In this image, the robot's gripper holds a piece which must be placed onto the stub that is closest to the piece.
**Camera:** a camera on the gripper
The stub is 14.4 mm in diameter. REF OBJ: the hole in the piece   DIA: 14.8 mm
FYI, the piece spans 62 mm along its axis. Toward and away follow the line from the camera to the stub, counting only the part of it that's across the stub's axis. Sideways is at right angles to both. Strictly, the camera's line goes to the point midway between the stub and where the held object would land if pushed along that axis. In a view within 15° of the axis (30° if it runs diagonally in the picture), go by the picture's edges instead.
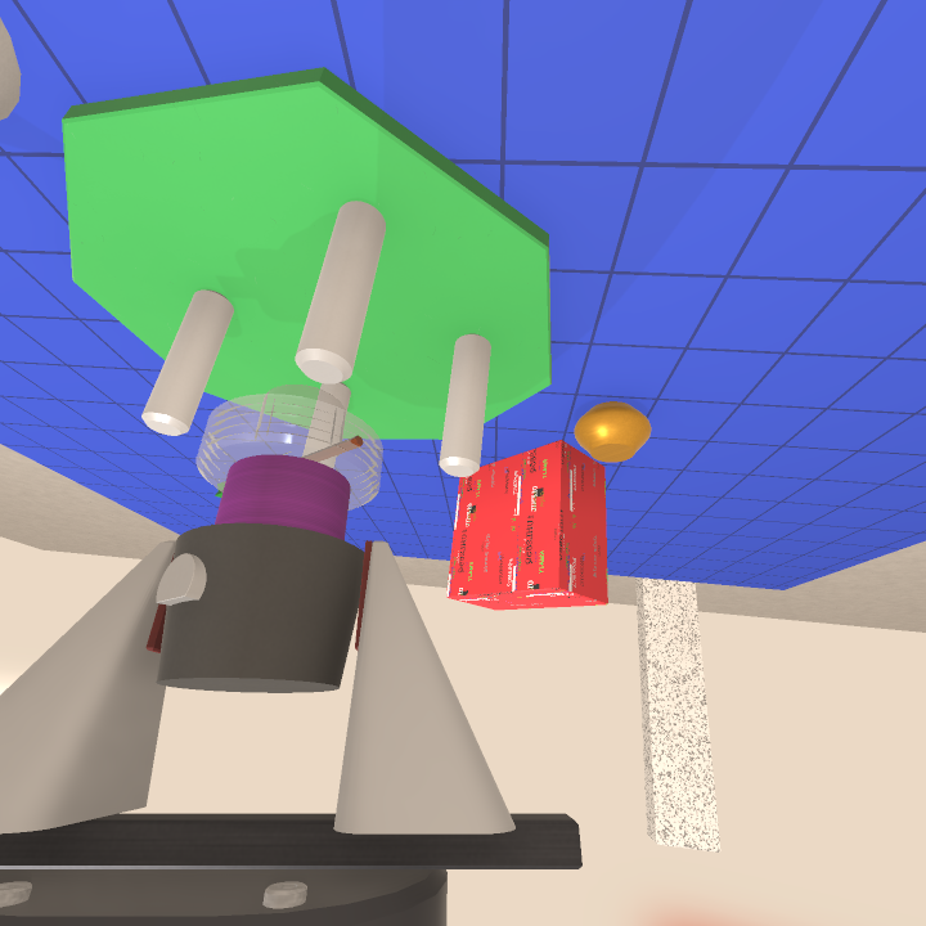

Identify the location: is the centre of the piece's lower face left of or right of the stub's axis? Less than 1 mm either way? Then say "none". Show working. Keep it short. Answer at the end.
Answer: Leading end at (305, 408), stub at (322, 372)
Gap along the axis ≈ 11.1 mm
Pushed straight on, it lands at (315, 370)
Its miss has a component of 6.6 px left
Scale that way ≈ 4.14 px/mm
Offset = 6.6 / 4.14 = 1.6 mm
Final answer: left
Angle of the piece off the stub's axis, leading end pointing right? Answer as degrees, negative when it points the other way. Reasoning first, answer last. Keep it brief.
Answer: Leading end at (305, 408)
50 mm back along its center line: (265, 618)
If it were straight, that would be at (247, 620)
The difference has a component of 17.0 px right
At about 5.33 px/mm, that's 17.0 / 5.33 = 3.2 mm
Its back end leans asin(3.2 / 50) = 4° that way, so its leading end points left
Final answer: -4
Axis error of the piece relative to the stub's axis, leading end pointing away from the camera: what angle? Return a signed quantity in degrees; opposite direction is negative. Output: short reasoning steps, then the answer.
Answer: If it were straight, the piece would be seen about 63° from end-on
It's seen about 57° from end-on
Its back end leans 63 - 57 = 6° towards the camera, so its leading end points away from the camera
Final answer: 6
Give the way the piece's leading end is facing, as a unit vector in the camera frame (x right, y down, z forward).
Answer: [0.00, -0.87, 0.49]
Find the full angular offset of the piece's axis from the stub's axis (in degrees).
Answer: 7
